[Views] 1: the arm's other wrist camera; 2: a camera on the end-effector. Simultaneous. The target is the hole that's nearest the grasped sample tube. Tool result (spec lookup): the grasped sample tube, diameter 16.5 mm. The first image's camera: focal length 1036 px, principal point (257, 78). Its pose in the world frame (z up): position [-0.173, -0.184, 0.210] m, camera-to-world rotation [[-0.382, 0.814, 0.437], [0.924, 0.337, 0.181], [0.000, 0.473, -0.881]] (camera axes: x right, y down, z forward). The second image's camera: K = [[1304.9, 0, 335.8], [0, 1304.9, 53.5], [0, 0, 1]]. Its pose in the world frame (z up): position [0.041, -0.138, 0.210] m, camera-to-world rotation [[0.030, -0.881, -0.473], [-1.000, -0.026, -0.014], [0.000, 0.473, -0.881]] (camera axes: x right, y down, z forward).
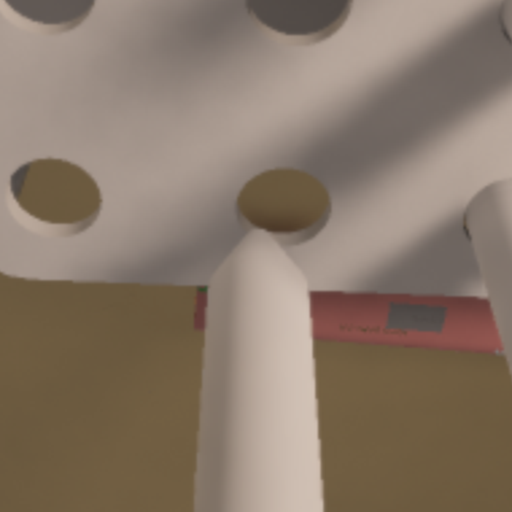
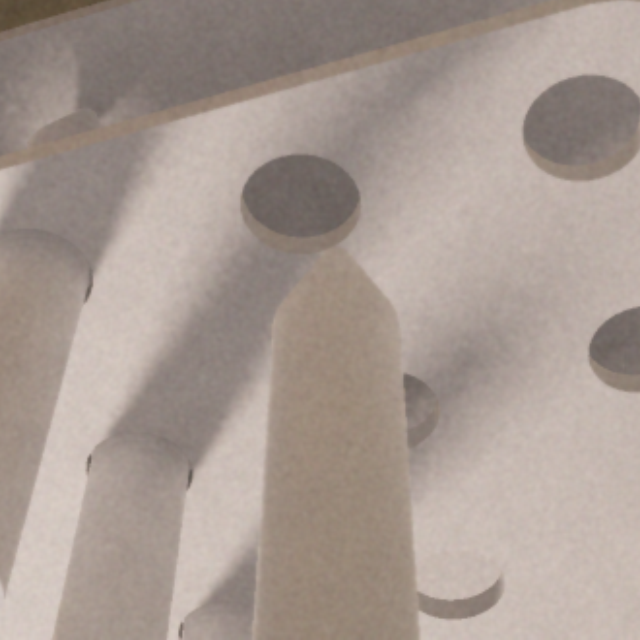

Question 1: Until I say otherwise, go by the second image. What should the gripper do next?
Move the grasped sample tube 5.3 mm to the left. Then push it straight in.
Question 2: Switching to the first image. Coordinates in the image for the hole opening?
(283, 208)
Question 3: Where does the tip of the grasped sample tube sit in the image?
(258, 237)
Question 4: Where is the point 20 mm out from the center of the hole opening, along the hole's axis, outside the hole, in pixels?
(286, 277)
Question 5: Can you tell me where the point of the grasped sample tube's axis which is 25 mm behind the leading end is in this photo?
(258, 336)
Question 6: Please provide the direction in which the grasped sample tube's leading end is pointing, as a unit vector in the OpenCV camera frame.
[0.00, -0.47, 0.88]
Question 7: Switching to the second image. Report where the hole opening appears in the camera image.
(300, 205)
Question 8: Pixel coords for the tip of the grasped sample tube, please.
(336, 258)
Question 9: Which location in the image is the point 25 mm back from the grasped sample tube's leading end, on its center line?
(336, 383)
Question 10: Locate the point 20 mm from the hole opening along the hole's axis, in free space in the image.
(297, 291)
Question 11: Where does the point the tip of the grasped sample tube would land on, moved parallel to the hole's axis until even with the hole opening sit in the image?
(336, 208)
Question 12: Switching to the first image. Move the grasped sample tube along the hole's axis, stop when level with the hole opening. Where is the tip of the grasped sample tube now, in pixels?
(258, 197)
